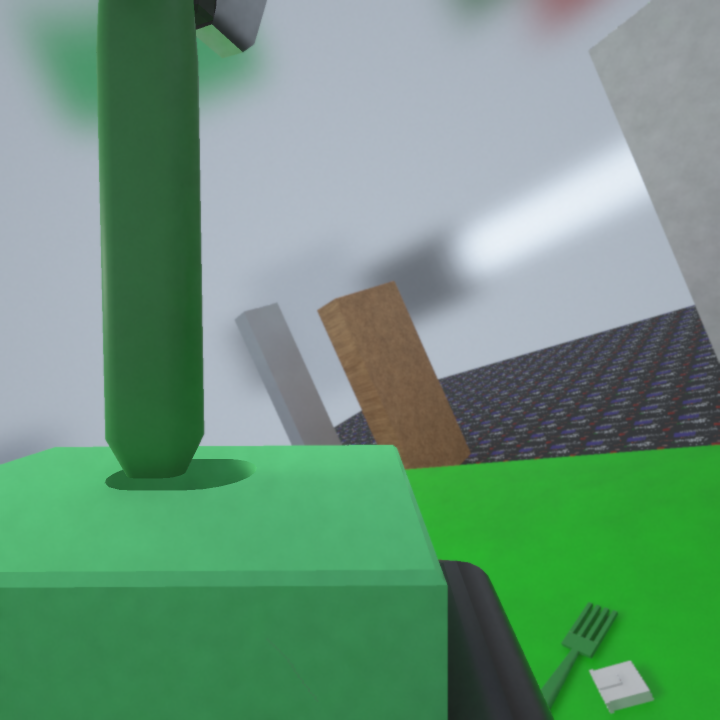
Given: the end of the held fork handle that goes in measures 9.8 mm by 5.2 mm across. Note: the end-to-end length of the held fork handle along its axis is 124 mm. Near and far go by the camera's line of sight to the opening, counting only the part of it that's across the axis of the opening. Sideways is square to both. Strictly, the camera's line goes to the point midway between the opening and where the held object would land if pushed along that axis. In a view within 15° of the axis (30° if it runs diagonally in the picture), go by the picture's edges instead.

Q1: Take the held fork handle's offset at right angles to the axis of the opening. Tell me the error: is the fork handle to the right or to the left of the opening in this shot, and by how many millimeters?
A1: To the left, 2.7 millimeters
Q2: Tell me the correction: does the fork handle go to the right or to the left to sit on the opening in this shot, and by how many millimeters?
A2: To the right, 2.7 millimeters
